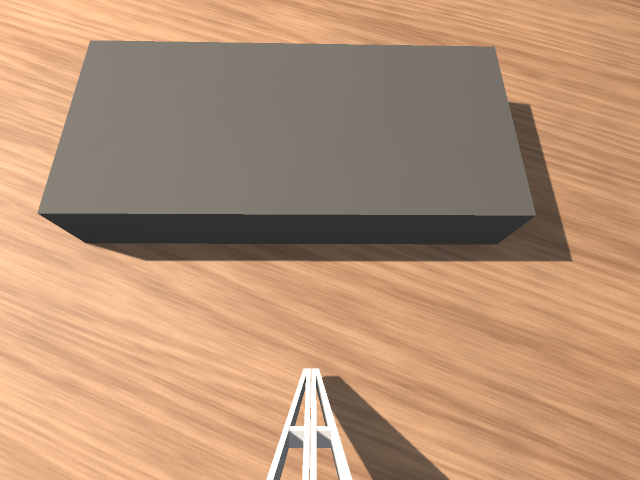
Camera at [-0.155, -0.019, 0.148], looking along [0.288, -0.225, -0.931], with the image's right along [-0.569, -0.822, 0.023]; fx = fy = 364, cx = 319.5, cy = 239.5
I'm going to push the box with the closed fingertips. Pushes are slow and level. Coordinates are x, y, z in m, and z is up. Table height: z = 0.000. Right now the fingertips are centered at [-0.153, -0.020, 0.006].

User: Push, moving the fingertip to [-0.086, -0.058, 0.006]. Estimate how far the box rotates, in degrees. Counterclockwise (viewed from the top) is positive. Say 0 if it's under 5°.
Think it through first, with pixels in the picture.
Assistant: The push goes from [311, 374] to [296, 189].
In the picture, it goes mostly up.
The center of mass is at [294, 142]. Projected to the push's height, it's at [295, 154].
The push's line passes through the center of mass.
Pushing up, through the center of mass, slides it with almost no turn.
Answer: 0

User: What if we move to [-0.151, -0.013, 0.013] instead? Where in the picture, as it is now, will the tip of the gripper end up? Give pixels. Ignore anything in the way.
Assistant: [288, 381]

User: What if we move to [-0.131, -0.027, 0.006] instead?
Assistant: [293, 313]
